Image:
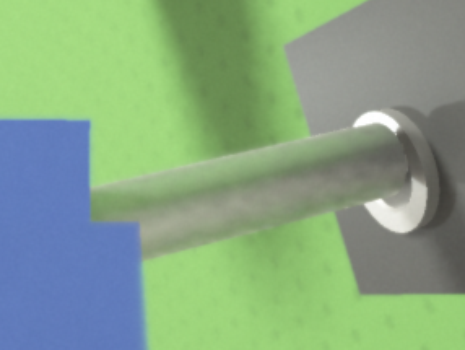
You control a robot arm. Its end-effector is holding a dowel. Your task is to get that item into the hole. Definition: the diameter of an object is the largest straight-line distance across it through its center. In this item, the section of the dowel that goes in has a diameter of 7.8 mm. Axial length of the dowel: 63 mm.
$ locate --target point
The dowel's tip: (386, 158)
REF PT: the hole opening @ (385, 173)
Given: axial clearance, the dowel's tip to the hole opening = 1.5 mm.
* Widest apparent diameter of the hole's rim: 76 px
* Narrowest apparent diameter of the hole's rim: 42 px
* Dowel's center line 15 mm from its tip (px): (259, 189)
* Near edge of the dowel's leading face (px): (405, 152)
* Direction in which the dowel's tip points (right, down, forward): [0.92, -0.22, 0.34]
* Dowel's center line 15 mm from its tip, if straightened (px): (257, 200)
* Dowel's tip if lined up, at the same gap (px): (373, 176)
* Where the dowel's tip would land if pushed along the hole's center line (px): (398, 154)
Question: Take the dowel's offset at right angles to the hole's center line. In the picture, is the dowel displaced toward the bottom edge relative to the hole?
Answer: No
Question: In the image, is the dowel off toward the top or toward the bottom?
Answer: Top
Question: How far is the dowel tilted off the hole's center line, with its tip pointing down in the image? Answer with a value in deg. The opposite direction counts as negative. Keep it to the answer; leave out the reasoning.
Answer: +3
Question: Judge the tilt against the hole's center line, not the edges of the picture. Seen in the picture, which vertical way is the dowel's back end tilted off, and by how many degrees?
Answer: Up, 3°
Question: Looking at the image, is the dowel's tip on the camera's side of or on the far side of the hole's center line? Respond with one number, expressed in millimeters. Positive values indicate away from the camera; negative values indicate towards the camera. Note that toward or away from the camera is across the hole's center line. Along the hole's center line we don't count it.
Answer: -3.3
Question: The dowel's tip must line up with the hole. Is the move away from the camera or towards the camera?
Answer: Away
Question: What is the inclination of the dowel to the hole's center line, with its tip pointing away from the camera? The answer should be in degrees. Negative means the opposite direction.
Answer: +3
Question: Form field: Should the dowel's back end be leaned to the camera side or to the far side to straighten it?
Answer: The back end should be leaned 3° to the far side.
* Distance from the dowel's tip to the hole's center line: 3.6 mm
